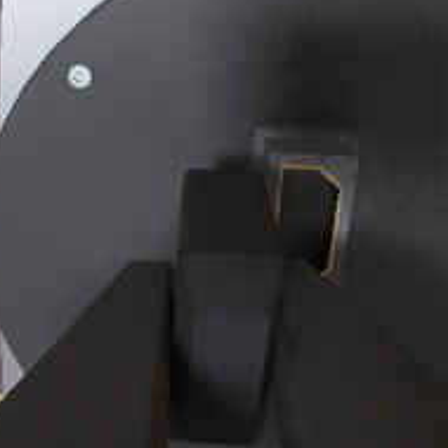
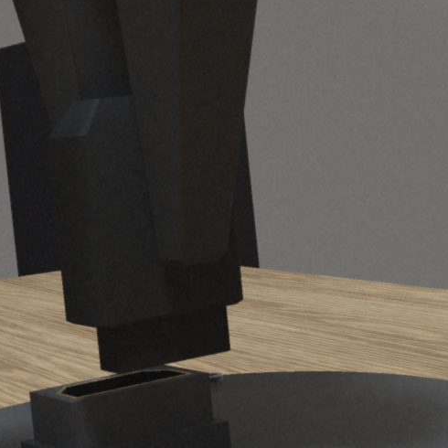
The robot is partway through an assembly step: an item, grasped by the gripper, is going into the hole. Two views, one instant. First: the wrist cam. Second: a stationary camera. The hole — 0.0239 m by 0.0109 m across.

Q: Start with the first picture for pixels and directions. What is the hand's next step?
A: Move the item 16.3 mm right and 5.8 mm away from the camera. Then guide it straight in.
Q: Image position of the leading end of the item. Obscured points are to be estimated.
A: (215, 233)
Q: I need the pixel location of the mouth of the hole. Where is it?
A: (305, 228)
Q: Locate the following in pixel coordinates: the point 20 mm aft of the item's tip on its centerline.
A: (219, 284)
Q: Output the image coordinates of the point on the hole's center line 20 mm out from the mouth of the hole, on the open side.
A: (322, 276)
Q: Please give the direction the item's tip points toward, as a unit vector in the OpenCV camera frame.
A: [0.01, -0.20, 0.98]
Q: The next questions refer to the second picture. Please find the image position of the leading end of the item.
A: (160, 359)
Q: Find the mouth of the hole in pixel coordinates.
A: (119, 382)
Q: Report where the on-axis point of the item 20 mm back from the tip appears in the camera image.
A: (149, 247)
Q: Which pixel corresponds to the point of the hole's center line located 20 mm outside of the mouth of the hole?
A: (107, 277)
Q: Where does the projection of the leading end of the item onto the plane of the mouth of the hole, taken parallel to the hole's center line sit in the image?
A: (164, 393)
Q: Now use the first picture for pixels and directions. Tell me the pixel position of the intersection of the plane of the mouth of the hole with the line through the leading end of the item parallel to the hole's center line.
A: (214, 220)
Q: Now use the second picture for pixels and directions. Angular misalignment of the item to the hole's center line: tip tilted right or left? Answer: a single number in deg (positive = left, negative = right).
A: 0.2
